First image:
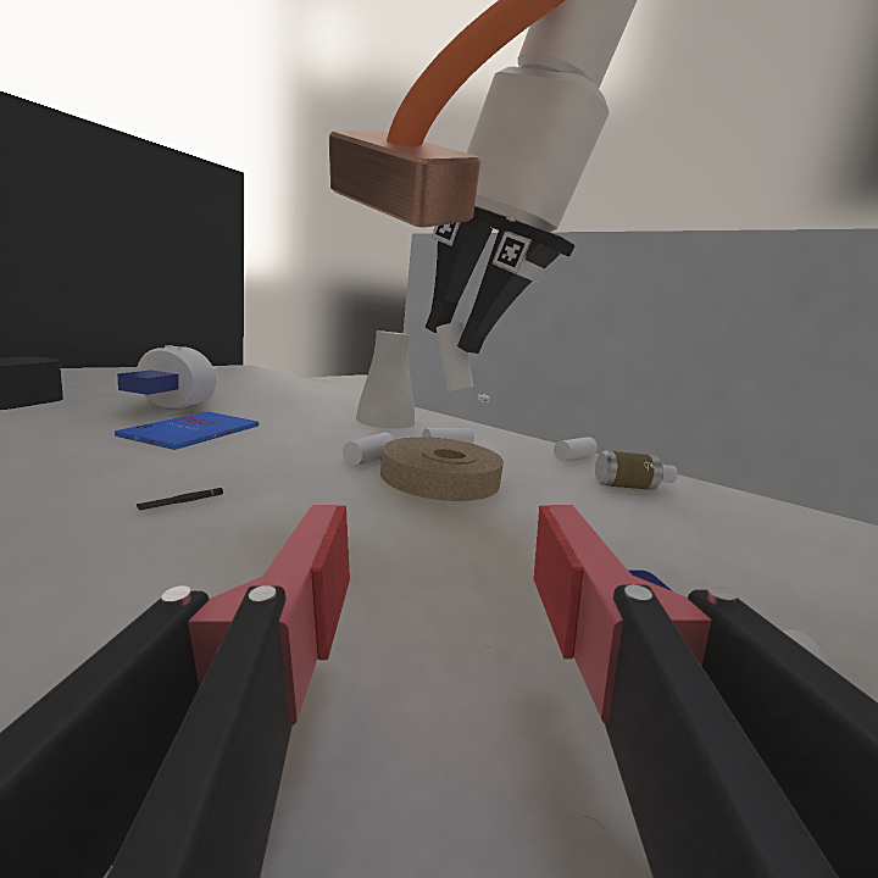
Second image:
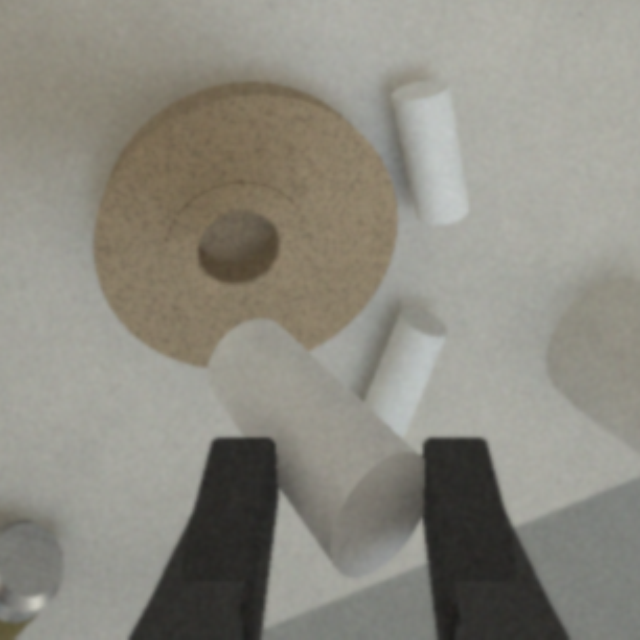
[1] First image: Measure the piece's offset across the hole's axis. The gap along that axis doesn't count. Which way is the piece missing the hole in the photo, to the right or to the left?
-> It's missing it to the right.

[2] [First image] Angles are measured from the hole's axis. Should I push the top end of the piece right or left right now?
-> Right

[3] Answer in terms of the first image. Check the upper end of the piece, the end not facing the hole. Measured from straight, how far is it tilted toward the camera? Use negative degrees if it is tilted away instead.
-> -8°

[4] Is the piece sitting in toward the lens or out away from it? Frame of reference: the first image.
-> in
